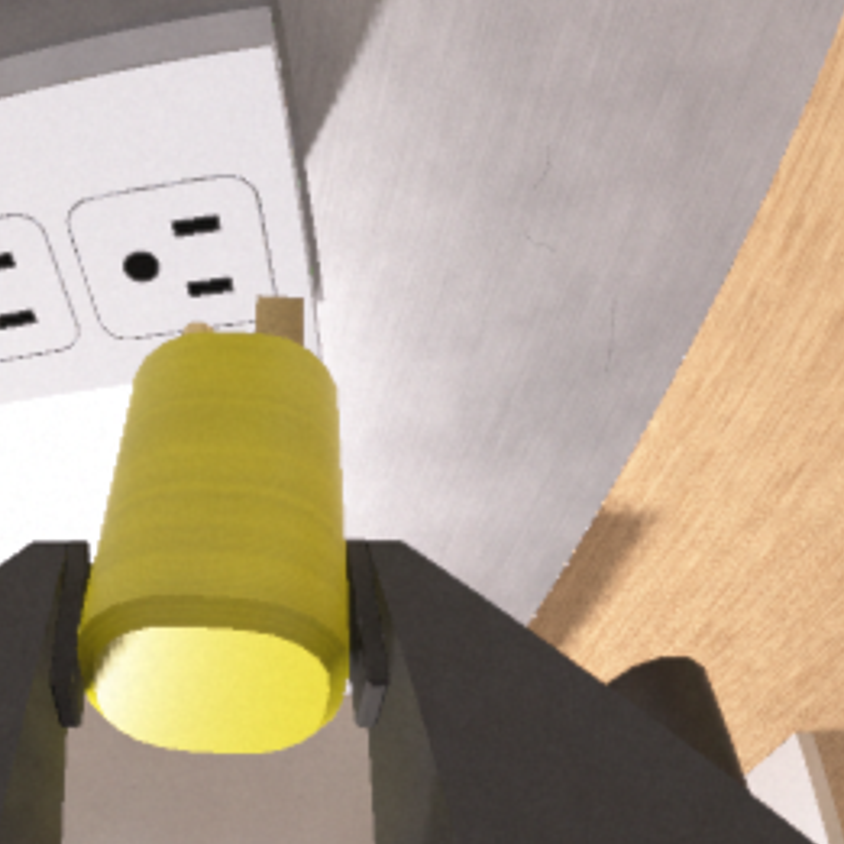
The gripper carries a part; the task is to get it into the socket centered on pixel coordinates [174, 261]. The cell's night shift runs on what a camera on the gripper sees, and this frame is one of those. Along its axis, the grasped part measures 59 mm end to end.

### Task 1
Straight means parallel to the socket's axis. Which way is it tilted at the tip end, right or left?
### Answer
right
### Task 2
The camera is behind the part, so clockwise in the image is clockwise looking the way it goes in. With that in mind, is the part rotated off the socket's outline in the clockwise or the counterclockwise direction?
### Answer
It's rotated off in the clockwise direction.
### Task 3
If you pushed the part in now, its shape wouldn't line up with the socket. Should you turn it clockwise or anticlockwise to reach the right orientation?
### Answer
Turn it anticlockwise.
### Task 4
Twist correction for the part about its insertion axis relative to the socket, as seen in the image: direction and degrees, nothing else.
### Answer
counterclockwise 11.0°
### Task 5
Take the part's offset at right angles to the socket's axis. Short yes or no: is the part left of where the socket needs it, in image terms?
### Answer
No
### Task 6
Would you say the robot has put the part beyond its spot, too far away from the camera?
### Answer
No
